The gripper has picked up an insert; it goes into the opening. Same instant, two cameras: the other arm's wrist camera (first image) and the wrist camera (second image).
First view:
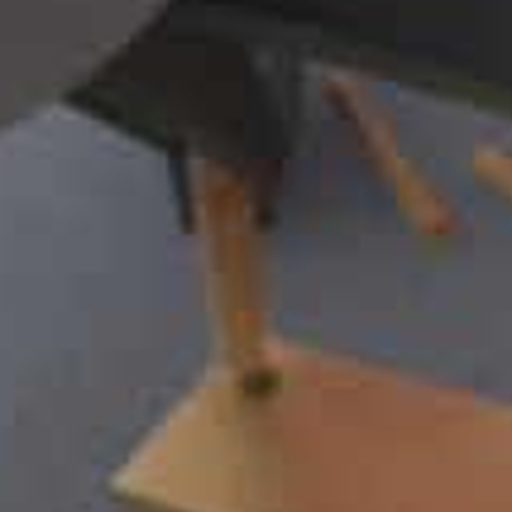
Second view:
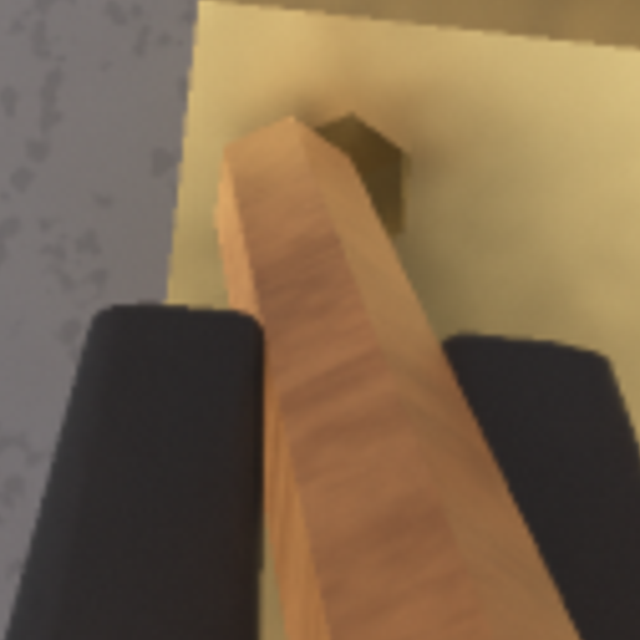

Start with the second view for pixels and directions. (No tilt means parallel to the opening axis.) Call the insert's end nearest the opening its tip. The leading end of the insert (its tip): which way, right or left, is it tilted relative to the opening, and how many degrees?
Left, 6°

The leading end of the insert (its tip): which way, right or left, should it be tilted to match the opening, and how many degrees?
Right, 6°
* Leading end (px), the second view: [282, 189]
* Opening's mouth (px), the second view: [343, 187]

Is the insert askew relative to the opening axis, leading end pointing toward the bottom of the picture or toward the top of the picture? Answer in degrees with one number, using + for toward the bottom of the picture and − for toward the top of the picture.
-1
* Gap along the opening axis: 3.9 mm
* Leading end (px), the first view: [239, 358]
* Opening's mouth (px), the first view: [260, 382]

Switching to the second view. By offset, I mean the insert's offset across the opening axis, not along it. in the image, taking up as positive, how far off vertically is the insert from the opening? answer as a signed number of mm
+0.6 mm

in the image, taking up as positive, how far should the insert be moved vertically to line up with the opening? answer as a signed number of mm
-0.6 mm
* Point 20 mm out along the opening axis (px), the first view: [240, 284]
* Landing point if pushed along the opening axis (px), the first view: [243, 376]

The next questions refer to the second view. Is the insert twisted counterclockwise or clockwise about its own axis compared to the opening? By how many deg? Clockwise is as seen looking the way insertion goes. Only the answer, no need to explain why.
0 deg

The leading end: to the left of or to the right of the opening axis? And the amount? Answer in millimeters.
3.3 mm left
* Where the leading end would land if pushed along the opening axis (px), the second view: [285, 176]
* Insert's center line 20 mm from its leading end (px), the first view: [228, 261]

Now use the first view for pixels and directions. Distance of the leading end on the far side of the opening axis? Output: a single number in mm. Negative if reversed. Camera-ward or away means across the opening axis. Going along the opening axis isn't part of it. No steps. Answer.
+2.4
